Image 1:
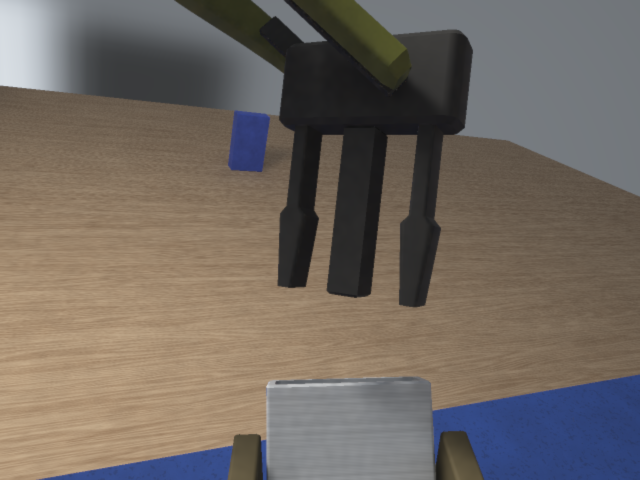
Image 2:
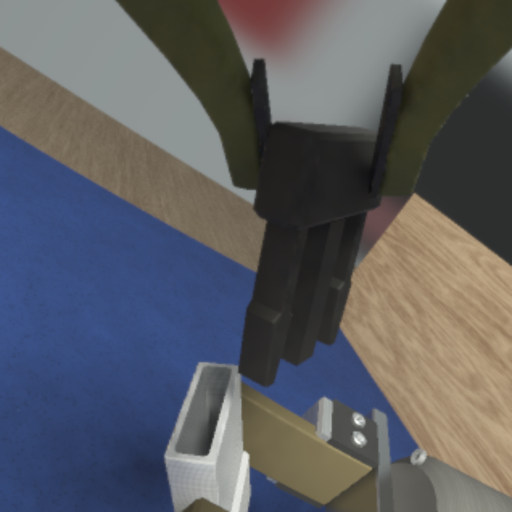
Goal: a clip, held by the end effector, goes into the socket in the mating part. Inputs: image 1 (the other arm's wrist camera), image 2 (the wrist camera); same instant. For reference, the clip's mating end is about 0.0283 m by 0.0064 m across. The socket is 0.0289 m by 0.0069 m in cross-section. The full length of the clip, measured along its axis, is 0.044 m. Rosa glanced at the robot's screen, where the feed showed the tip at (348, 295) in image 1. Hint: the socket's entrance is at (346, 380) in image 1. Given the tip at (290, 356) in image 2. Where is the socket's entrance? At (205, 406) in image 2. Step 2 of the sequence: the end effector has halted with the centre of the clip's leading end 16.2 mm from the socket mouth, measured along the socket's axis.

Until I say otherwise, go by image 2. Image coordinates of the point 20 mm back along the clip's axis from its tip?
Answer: (312, 259)
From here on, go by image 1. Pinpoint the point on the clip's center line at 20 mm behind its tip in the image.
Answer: (361, 180)
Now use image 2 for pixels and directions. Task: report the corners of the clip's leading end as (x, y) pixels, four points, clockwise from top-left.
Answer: (236, 372), (309, 330), (335, 341), (266, 388)
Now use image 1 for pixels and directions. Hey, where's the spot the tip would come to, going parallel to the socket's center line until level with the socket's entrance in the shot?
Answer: (351, 392)
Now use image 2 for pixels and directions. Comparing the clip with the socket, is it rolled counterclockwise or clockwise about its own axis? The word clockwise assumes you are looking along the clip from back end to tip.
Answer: clockwise
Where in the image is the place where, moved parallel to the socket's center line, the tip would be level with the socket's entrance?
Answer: (288, 417)
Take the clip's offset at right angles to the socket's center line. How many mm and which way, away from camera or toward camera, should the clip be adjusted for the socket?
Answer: 3.8 mm away from the camera.
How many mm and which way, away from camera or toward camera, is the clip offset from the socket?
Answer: 3.8 mm toward the camera.
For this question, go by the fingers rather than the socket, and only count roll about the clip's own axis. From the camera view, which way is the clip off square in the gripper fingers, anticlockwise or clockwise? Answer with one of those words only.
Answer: clockwise
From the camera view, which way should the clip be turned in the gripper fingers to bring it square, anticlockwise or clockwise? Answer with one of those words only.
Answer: anticlockwise
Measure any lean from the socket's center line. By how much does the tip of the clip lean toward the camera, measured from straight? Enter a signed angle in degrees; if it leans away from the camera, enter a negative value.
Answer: 5°
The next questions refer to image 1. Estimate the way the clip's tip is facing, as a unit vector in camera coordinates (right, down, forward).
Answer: [-0.11, 0.99, -0.01]
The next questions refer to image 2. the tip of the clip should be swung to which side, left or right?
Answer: right
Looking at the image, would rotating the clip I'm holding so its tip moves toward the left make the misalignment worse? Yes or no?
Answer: Yes
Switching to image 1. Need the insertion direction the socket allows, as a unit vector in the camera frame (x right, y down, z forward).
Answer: [0.02, 0.99, -0.16]
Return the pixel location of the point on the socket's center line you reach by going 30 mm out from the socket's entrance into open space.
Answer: (342, 234)
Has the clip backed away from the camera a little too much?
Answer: No
